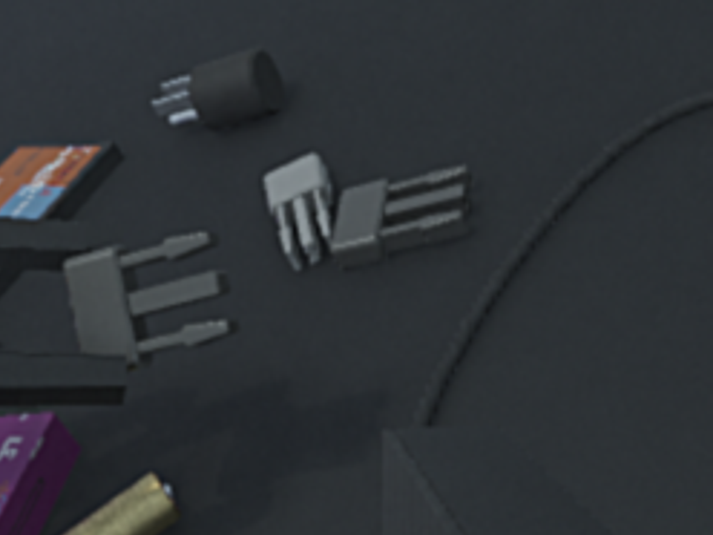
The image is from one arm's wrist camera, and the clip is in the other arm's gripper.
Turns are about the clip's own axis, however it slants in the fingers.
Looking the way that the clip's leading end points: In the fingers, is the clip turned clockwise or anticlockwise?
clockwise
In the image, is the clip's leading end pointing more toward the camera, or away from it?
toward
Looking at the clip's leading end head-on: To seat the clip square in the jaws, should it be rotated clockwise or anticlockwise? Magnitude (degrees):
27° clockwise
